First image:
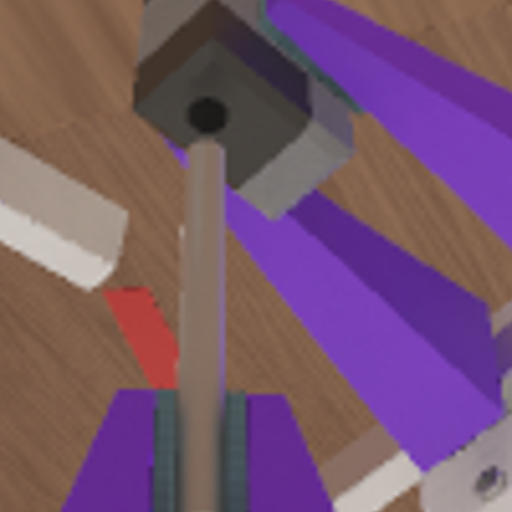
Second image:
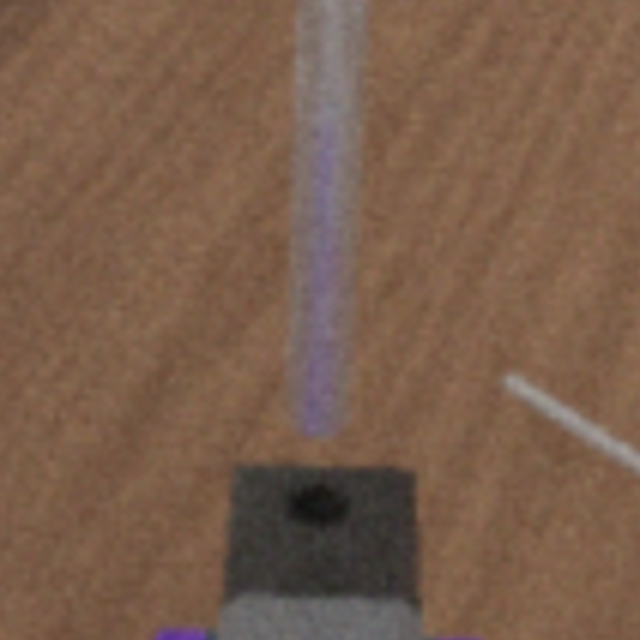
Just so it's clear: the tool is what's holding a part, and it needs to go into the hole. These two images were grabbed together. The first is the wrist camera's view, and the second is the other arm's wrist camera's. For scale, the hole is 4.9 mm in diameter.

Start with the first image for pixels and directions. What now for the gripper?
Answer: It's lined up and straight, so push it straight in.
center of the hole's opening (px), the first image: [207, 115]
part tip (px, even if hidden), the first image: [206, 154]
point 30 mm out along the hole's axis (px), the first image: [203, 276]
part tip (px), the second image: [318, 422]
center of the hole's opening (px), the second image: [316, 506]
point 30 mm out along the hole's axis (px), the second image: [327, 156]
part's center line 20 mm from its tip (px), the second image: [326, 183]
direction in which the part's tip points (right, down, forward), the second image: [-0.11, 0.89, 0.45]
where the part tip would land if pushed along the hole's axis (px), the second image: [316, 506]
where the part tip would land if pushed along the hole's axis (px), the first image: [207, 115]
